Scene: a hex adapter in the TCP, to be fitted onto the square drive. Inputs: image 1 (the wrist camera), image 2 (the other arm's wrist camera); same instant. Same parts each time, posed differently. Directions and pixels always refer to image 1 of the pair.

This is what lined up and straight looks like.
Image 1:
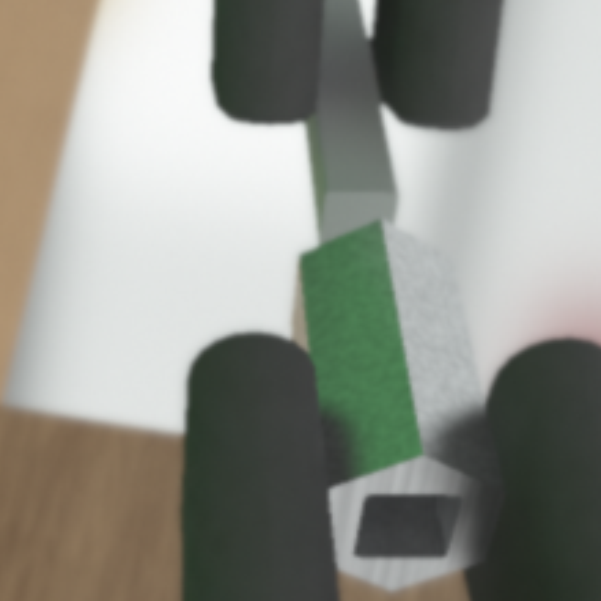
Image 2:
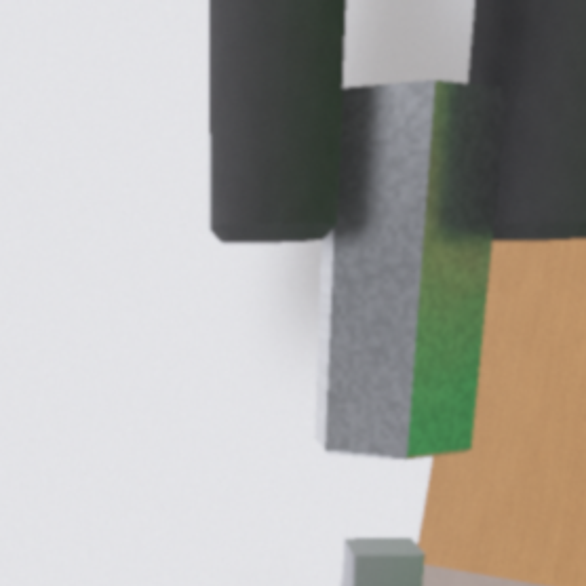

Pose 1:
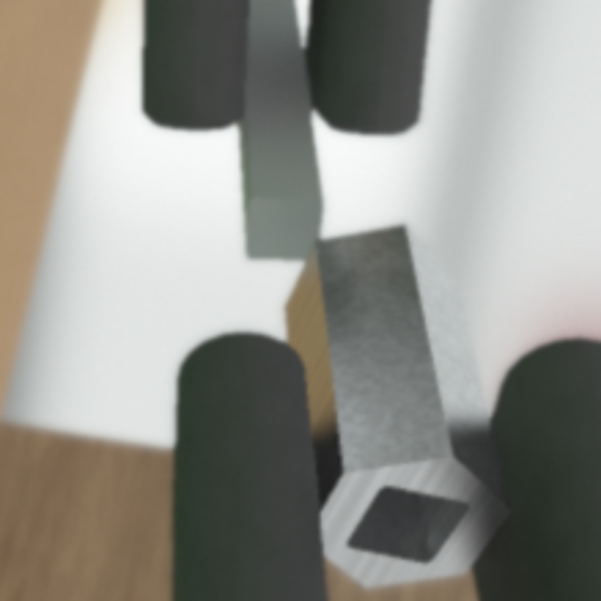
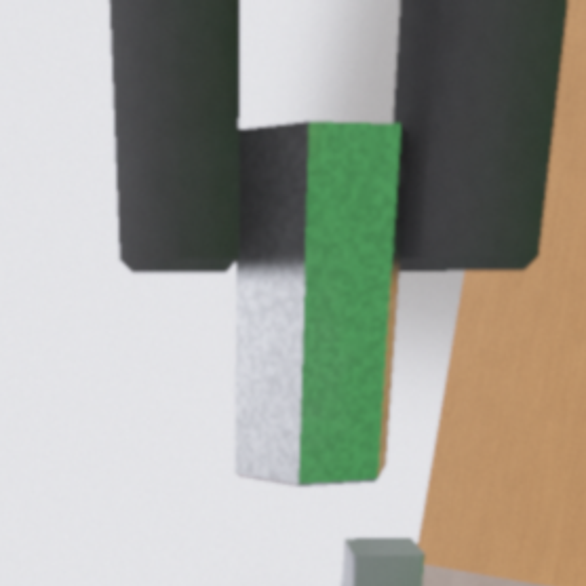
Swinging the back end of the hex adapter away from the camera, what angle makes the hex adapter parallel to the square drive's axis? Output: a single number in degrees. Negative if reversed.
0.0

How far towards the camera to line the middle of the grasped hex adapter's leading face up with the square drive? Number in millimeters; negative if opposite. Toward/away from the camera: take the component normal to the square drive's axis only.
2.4

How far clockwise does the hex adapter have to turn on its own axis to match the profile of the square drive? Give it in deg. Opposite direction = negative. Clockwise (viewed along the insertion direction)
-15.9

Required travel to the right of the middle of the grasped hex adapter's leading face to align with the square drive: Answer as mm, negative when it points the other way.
-6.2
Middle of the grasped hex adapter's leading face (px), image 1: (368, 289)
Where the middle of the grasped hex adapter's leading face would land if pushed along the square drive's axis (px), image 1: (360, 242)
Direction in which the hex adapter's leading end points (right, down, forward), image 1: [-0.02, -0.74, 0.67]

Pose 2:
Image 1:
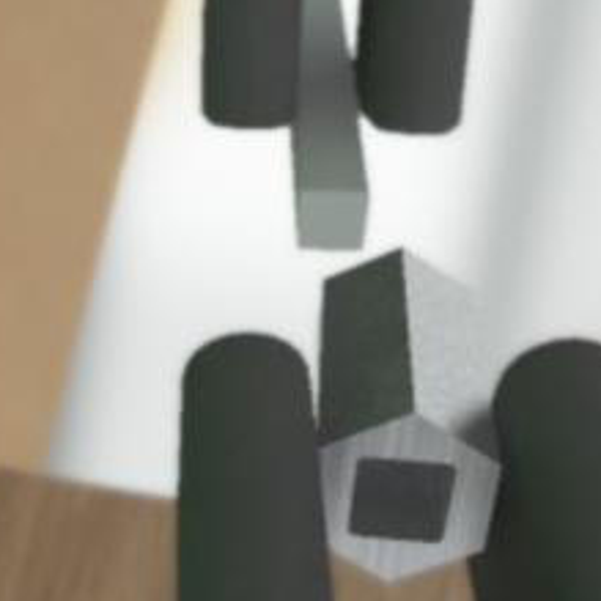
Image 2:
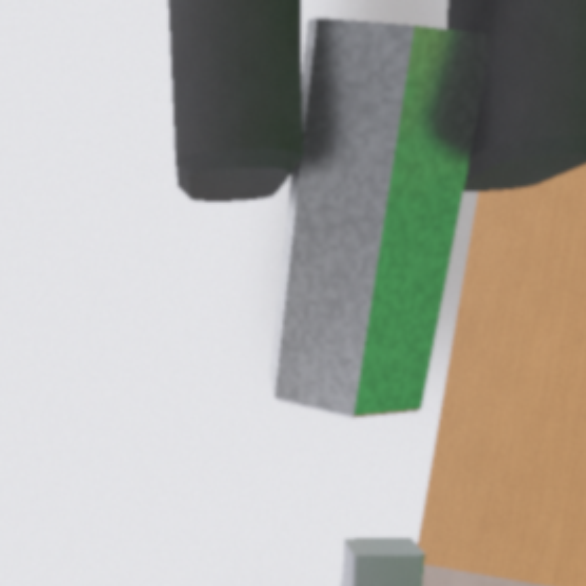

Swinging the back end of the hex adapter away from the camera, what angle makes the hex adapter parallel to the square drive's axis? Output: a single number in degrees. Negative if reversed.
9.6

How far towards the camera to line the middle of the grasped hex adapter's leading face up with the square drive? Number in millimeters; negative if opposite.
2.0

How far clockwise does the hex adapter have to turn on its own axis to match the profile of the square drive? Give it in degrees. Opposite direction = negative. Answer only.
-0.6

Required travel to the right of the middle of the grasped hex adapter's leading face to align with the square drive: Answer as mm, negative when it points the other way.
-3.9
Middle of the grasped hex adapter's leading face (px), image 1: (390, 321)
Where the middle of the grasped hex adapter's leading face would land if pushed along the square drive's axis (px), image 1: (378, 234)
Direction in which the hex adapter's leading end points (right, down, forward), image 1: [0.09, -0.59, 0.80]
